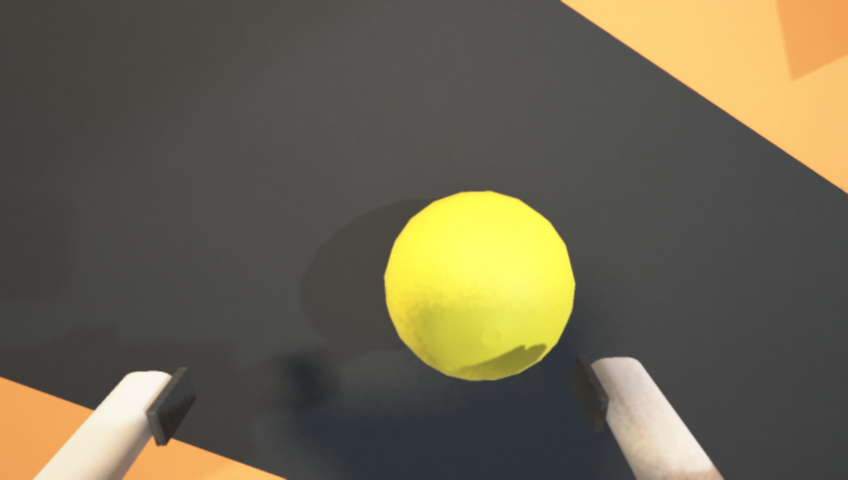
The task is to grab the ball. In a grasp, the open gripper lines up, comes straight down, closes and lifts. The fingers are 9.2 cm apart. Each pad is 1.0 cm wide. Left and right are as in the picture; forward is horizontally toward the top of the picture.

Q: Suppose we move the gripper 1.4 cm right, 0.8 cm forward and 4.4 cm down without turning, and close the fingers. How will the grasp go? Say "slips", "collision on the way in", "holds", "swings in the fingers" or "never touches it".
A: holds

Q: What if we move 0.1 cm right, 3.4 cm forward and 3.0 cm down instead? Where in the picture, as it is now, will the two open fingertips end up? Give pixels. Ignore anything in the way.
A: (223, 207) and (559, 197)

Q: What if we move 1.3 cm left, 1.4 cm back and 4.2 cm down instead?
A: (218, 331) and (489, 323)

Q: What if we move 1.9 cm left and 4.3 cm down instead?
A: (195, 293) and (474, 285)
